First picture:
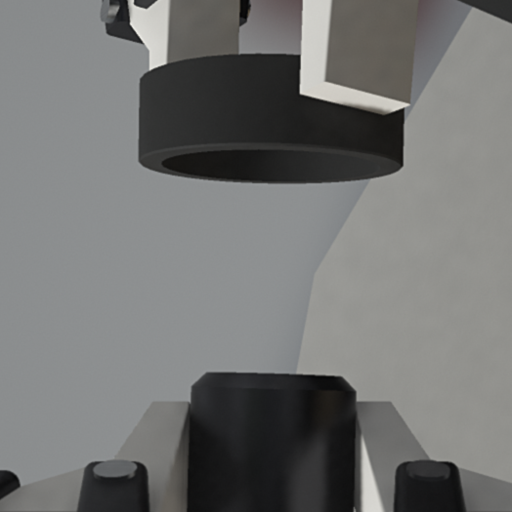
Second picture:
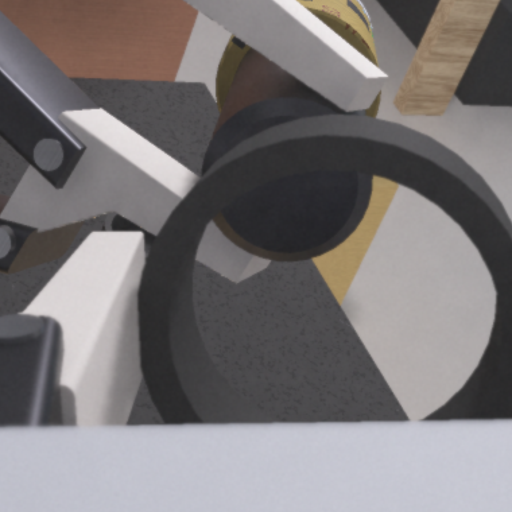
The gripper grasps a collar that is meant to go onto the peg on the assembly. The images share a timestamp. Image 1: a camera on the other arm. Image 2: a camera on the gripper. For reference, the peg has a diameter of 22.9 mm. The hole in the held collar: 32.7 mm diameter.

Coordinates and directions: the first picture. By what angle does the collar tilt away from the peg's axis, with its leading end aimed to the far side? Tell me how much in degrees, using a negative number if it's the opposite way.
6.1
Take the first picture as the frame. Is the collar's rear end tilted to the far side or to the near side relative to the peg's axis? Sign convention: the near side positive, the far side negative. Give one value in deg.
6.1
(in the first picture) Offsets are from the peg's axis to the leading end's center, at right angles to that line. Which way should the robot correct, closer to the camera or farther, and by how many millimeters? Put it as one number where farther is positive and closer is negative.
-7.5 mm
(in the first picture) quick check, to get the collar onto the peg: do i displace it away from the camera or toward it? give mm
toward the camera, 7.5 mm
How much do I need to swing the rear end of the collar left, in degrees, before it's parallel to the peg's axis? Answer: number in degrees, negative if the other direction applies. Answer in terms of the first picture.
-0.7
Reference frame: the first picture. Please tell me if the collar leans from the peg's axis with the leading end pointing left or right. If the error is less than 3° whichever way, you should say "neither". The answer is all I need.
neither
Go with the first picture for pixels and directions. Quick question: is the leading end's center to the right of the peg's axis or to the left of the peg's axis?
left
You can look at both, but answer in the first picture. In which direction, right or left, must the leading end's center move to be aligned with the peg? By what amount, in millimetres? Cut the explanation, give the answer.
1.4 mm right
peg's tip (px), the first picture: (274, 374)
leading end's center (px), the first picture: (270, 167)
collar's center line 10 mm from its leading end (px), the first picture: (271, 100)
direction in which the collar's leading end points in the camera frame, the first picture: [-0.02, 1.00, 0.02]
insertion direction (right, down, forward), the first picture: [-0.03, 1.00, -0.09]
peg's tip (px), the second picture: (286, 185)
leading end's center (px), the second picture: (342, 295)
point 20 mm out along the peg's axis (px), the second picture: (280, 236)
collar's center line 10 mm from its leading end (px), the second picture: (335, 327)
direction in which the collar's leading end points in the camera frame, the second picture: [0.07, -0.19, 0.98]
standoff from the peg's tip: 31.2 mm
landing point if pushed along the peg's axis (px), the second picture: (340, 205)
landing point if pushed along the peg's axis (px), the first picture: (264, 374)
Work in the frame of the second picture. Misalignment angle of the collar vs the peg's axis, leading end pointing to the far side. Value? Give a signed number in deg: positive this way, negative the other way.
3.6
